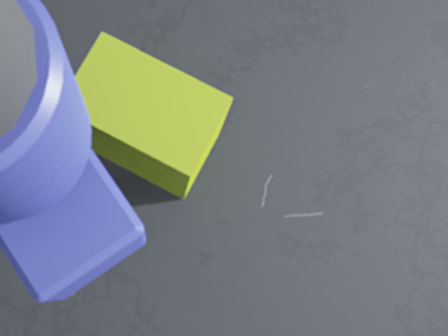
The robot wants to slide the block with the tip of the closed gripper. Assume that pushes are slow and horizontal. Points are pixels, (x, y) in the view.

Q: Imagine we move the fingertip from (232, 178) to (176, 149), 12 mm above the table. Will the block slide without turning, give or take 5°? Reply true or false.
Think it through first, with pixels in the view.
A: In the view, it goes mostly left.
The center of mass is at (146, 122). Projected to the push's height, it's at (146, 133).
The push's line passes through the center of mass.
Pushing left, through the center of mass, slides it with almost no turn.
Answer: true
